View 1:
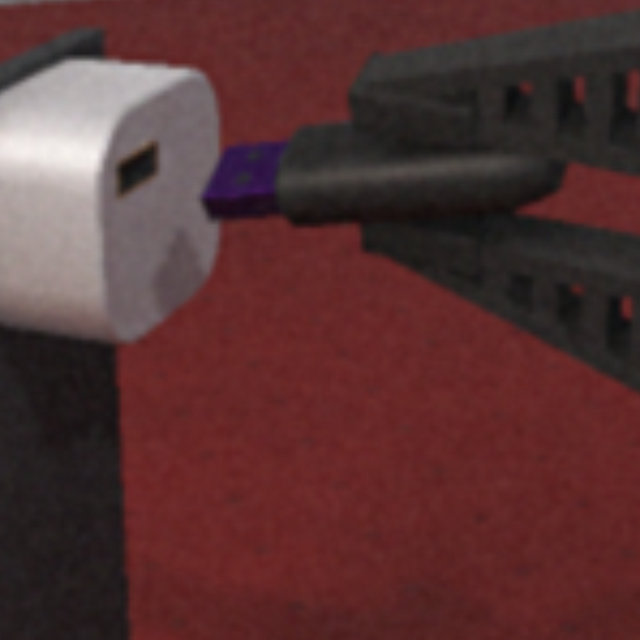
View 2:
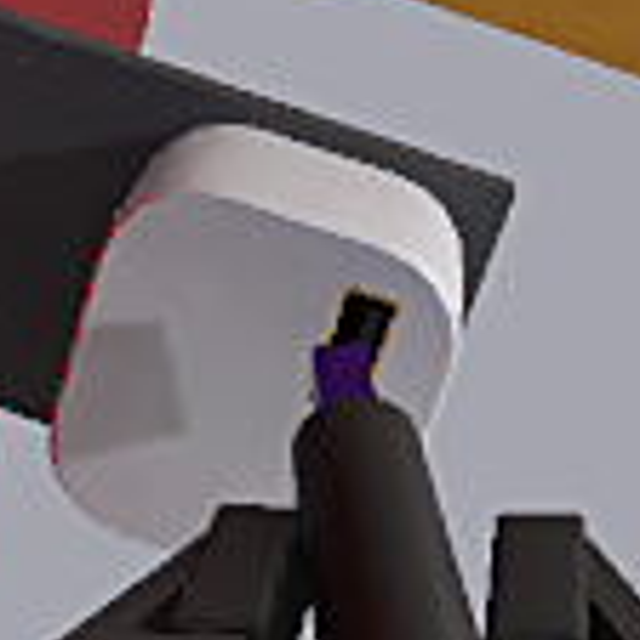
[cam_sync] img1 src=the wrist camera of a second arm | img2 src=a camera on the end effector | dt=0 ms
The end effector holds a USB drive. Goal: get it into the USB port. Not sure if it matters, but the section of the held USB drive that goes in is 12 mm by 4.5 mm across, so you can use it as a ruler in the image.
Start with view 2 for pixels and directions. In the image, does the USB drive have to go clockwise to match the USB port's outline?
Yes.
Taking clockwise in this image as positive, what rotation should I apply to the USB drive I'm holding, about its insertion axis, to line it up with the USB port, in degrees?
+20.5°
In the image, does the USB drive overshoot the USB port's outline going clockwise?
No.
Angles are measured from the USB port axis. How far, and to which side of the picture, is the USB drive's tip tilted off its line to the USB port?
10.9° to the left
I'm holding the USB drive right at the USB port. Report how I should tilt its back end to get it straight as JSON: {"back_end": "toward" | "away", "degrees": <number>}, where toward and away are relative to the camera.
{"back_end": "toward", "degrees": 2.9}
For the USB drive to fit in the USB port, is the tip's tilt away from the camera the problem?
No
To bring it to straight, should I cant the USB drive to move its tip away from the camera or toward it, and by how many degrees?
Tip away from the camera, 2.9°
